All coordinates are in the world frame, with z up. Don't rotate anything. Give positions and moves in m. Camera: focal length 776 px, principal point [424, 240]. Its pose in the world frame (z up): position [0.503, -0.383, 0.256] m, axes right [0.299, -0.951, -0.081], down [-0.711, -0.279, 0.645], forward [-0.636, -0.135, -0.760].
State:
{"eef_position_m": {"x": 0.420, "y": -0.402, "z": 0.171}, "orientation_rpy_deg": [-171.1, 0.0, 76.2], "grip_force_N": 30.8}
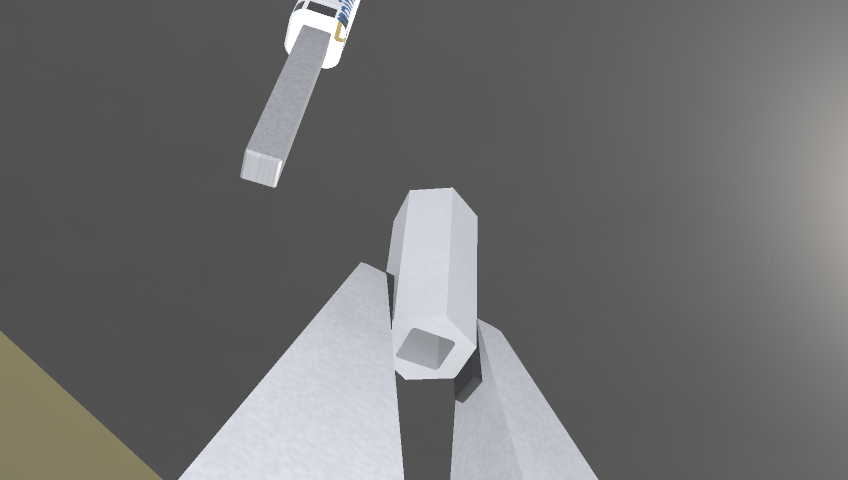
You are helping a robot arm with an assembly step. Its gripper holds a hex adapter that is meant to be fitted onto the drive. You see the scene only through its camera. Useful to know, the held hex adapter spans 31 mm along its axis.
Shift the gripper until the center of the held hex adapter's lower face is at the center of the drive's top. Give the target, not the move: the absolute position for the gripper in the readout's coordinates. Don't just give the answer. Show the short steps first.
Now at {"x": 0.420, "y": -0.402, "z": 0.171}
Move by {"x": -0.001, "y": 0.031, "z": 0.000}
x: 0.420 - 0.001 = 0.419
y: -0.402 + 0.031 = -0.371
z: 0.171 + 0.000 = 0.171
Answer: {"x": 0.419, "y": -0.371, "z": 0.171}

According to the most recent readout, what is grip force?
30.8 N

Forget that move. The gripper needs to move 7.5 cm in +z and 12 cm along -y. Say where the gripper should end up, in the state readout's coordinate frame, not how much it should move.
{"x": 0.420, "y": -0.522, "z": 0.246}
